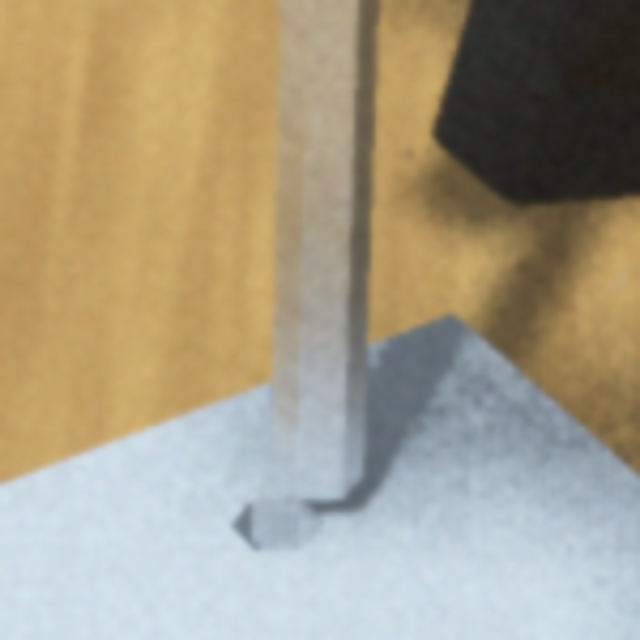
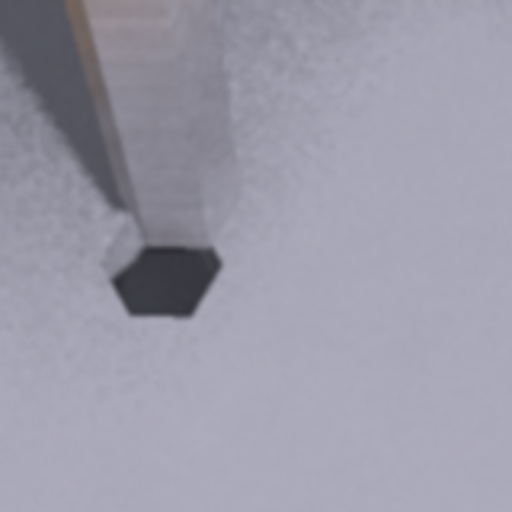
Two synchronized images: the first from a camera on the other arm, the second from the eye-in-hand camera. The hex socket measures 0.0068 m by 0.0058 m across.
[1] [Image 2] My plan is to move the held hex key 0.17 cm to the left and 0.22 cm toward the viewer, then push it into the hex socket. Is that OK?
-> Yes. It's already straight, so go ahead.

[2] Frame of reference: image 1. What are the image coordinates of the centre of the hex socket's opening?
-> [278, 523]

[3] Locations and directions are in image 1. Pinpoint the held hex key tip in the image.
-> [316, 480]

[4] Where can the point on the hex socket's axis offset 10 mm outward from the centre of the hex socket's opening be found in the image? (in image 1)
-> [278, 411]

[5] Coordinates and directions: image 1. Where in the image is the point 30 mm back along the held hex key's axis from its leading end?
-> [326, 113]

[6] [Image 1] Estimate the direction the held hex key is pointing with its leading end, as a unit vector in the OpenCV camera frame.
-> [-0.01, 0.80, 0.60]

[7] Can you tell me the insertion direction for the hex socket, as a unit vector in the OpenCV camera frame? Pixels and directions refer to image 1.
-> [0.00, 0.78, 0.63]

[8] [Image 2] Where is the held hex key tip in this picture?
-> [181, 197]

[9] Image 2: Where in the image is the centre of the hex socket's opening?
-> [161, 263]

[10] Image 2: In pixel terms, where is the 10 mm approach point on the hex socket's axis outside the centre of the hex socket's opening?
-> [150, 205]

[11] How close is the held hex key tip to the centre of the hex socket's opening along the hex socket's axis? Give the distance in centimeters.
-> 0.37 cm

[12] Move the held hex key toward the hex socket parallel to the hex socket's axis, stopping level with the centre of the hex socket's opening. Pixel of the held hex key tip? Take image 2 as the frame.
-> [185, 219]

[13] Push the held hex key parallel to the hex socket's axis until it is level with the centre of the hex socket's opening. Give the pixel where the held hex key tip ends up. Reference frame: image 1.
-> [316, 521]
